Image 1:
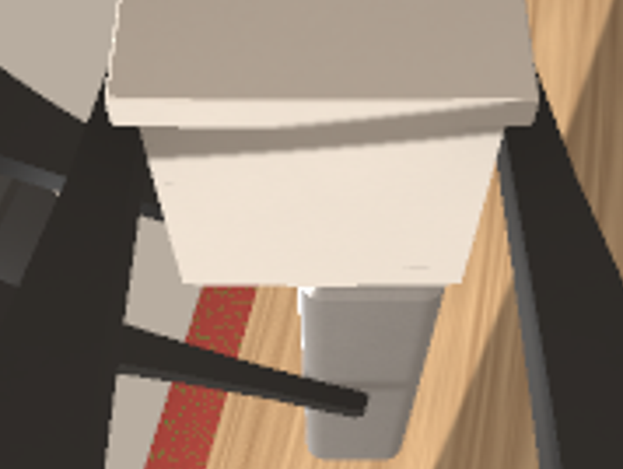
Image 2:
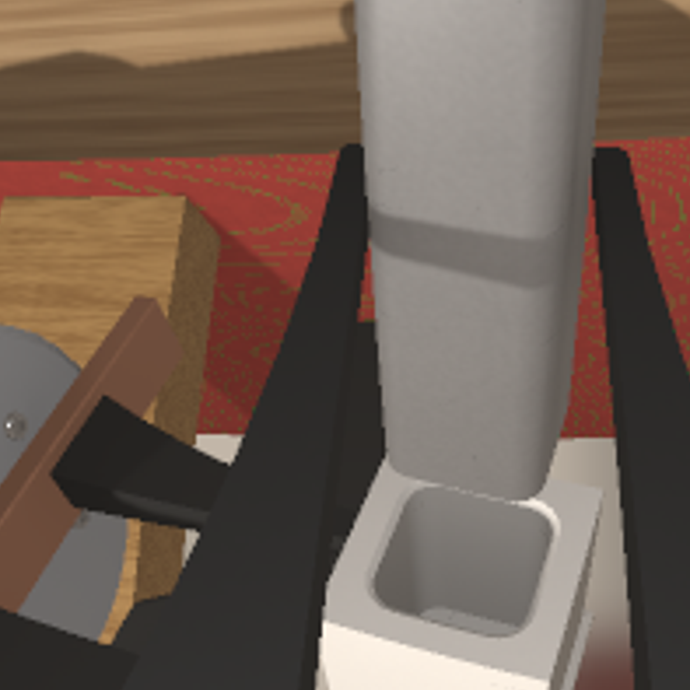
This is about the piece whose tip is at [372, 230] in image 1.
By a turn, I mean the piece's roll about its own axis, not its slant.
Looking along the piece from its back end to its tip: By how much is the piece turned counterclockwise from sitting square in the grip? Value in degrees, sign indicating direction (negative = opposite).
-15
